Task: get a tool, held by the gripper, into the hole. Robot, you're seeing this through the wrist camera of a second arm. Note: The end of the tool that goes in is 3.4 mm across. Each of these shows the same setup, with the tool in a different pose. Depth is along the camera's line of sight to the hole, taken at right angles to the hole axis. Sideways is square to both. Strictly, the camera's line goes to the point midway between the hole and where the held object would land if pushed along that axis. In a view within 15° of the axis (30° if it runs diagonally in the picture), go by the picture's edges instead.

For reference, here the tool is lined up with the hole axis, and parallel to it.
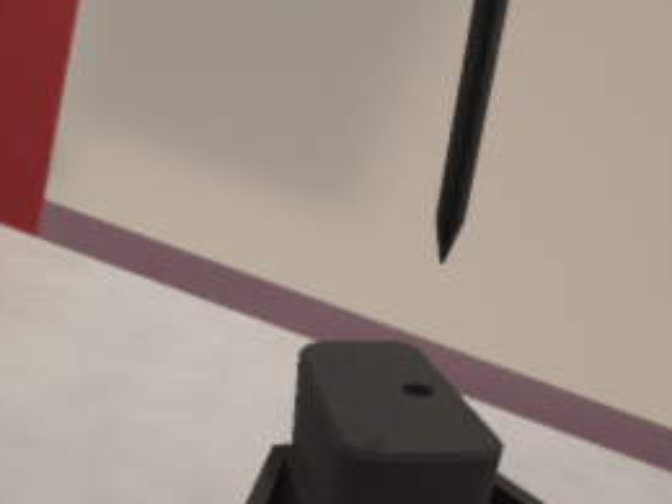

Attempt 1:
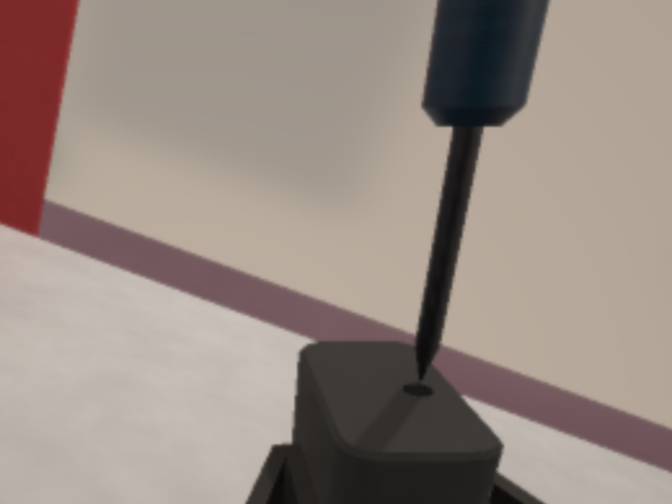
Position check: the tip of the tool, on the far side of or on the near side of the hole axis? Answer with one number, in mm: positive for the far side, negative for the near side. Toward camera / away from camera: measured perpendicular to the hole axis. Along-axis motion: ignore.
+3.6

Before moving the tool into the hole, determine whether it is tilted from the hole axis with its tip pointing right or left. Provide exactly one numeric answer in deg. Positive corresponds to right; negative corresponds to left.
0.0

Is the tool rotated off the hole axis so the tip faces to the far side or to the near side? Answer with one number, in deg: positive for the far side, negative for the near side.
0.0

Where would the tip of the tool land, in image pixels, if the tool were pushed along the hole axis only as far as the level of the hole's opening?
x=420, y=380

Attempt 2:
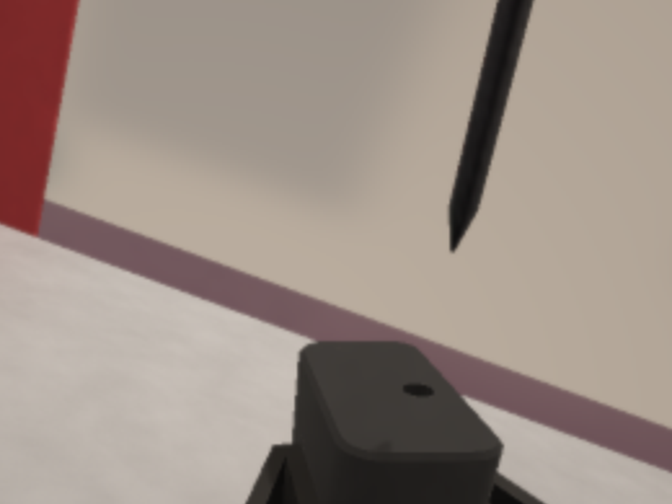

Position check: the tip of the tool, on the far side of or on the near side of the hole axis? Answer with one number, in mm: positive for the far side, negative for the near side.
+0.6

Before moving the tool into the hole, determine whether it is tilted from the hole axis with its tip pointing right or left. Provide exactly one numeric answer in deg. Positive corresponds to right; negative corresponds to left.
-3.0

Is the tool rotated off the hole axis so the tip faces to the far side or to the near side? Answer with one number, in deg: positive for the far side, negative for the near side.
+3.5

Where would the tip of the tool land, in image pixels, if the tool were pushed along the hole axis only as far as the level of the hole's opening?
x=425, y=389

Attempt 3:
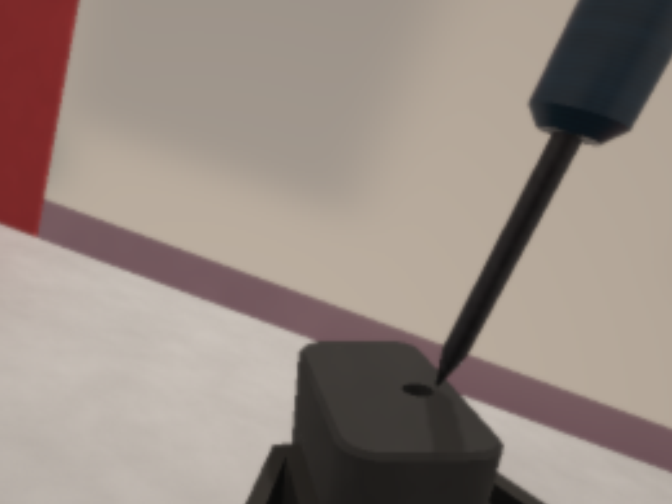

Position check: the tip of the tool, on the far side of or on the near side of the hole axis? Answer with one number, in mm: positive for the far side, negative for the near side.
+1.3

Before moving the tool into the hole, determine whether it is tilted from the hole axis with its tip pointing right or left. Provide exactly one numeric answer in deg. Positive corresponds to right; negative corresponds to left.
-15.2

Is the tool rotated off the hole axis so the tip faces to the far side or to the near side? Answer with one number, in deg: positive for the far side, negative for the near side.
-7.5

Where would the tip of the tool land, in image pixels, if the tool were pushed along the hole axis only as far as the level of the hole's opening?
x=436, y=388

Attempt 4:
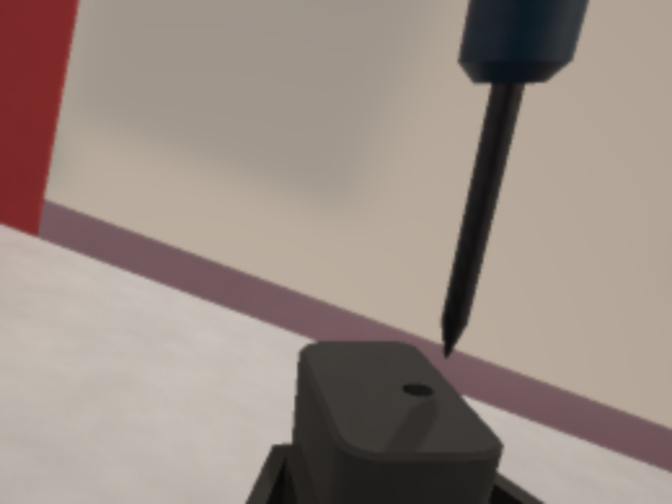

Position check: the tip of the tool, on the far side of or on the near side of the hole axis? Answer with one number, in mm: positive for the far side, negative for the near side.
+2.1

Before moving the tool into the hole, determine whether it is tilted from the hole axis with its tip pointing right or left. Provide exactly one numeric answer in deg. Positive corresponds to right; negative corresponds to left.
-0.9

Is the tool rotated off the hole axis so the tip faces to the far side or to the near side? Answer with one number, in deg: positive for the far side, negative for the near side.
+1.9

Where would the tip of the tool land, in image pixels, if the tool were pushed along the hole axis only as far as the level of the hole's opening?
x=440, y=387

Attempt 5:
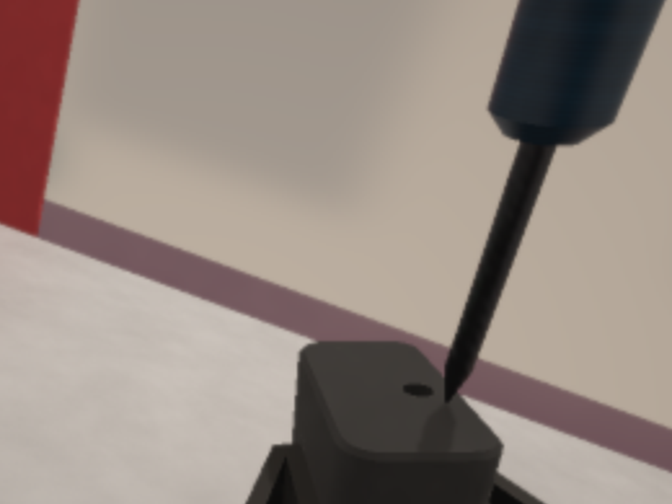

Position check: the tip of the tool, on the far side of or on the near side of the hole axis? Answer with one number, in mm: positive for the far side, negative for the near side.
-3.0

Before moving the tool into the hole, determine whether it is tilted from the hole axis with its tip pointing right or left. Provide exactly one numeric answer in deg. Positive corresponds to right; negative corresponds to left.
-5.6

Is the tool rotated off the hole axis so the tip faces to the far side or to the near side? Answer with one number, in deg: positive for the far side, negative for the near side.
+9.4

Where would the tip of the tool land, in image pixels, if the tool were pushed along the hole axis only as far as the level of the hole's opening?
x=446, y=403

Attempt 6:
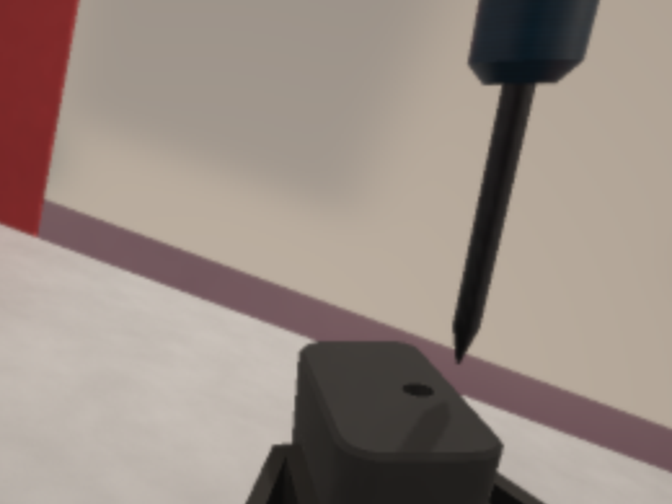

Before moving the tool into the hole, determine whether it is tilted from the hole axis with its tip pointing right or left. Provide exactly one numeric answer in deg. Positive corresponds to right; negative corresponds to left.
0.0

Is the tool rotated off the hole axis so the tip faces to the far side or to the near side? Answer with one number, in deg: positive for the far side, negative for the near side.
0.0

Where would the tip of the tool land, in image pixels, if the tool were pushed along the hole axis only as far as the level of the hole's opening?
x=451, y=391

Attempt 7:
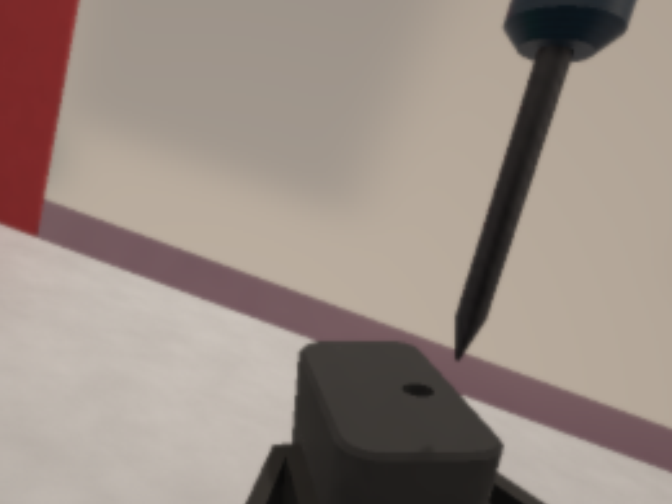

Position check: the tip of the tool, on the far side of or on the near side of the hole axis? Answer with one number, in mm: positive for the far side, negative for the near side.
-8.7

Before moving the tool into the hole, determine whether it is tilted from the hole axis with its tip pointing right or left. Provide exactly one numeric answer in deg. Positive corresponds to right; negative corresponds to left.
-5.5

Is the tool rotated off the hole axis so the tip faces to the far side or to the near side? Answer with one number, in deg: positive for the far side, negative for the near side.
-14.2

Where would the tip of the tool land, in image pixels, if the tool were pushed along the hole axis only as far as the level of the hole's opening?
x=443, y=421
